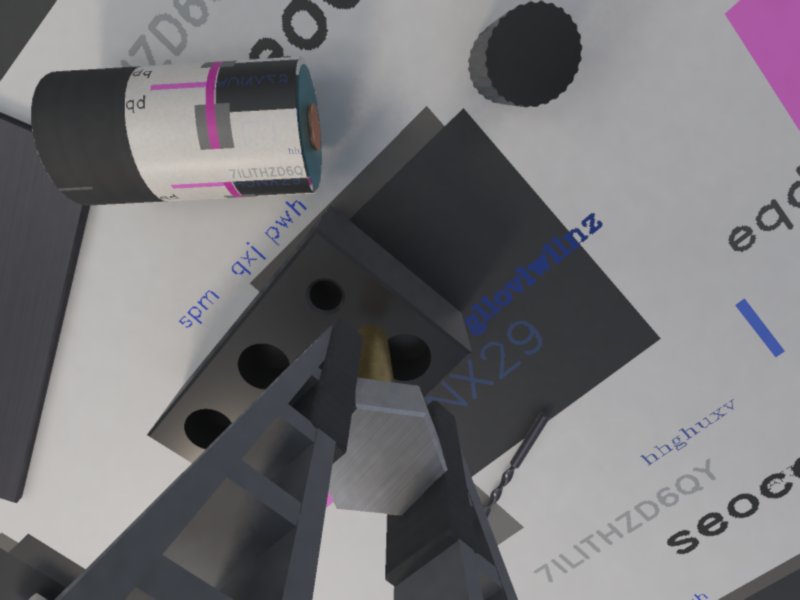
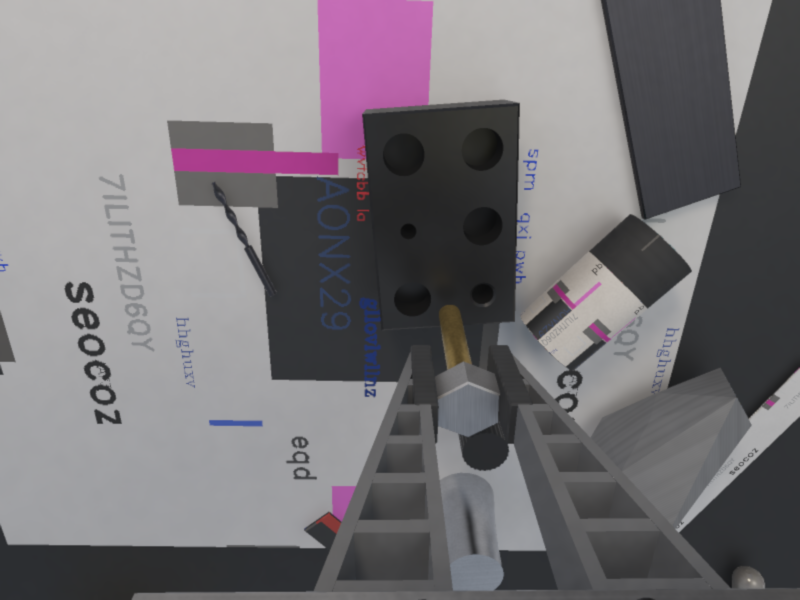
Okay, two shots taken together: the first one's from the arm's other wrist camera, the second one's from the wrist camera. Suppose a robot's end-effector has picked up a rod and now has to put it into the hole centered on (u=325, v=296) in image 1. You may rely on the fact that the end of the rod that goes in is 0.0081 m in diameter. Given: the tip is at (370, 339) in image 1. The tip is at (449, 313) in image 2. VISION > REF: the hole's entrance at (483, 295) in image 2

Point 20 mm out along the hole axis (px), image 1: (313, 329)
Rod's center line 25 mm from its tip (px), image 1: (374, 383)
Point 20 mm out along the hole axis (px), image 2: (491, 316)
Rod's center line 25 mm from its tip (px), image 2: (456, 353)
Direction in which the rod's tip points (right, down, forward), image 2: [-0.02, -0.50, 0.86]
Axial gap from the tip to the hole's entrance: 10.2 mm
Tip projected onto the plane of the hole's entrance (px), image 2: (446, 303)
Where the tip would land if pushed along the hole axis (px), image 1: (372, 322)
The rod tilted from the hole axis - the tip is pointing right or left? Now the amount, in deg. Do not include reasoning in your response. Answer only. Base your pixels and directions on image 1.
3° left
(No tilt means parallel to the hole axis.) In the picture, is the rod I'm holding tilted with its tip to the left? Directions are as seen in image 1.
Yes
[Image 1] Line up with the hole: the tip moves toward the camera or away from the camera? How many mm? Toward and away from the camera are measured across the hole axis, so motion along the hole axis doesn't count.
4.3 mm toward
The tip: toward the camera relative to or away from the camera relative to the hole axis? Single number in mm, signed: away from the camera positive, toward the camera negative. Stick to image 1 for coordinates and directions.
+4.3
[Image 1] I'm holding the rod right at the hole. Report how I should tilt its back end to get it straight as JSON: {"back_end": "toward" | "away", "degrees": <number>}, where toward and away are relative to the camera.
{"back_end": "away", "degrees": 6}
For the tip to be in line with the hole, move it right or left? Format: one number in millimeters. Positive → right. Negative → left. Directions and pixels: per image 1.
-13.8
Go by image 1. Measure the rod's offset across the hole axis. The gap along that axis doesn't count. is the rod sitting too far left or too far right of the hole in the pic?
too far right
